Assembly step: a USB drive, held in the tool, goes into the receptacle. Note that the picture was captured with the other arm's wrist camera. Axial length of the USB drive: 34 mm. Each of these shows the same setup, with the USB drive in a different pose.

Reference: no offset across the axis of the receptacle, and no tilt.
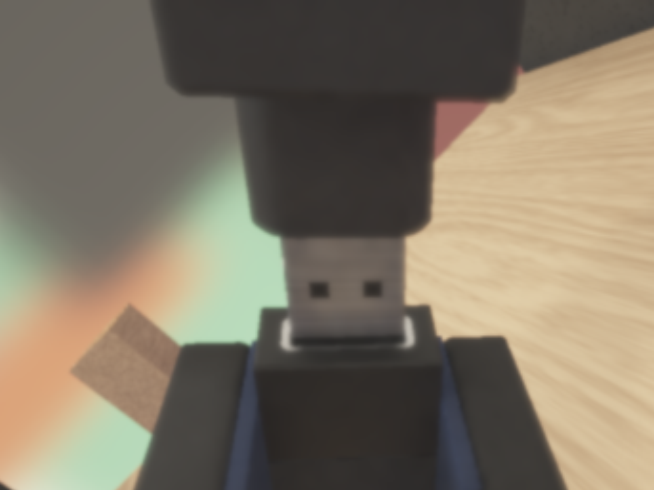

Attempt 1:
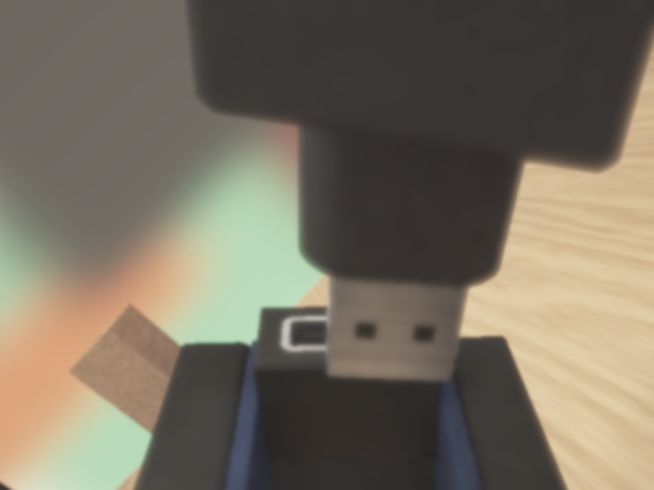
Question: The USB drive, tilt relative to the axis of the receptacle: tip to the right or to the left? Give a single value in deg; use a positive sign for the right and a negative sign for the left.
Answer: -5
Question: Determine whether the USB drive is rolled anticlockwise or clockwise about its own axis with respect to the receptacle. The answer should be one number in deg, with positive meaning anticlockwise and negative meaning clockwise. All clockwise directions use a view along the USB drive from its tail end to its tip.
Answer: -1
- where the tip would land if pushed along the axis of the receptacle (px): (388, 381)

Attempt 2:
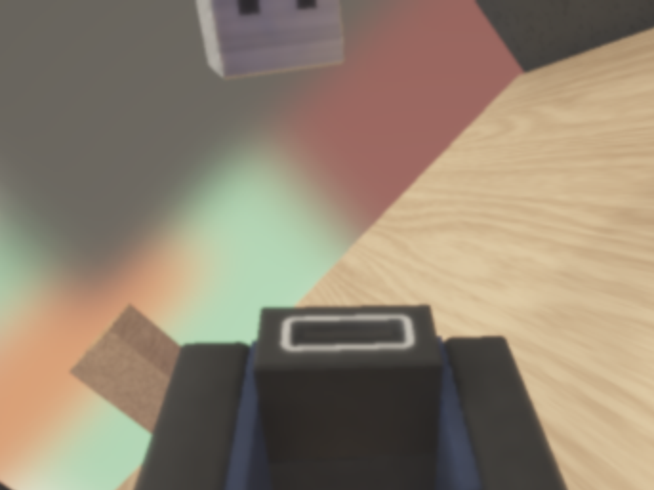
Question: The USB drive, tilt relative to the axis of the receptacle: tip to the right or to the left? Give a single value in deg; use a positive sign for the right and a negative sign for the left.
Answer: 2
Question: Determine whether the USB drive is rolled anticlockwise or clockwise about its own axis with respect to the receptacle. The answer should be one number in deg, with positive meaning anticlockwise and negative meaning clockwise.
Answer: 23
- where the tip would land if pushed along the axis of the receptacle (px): (299, 287)
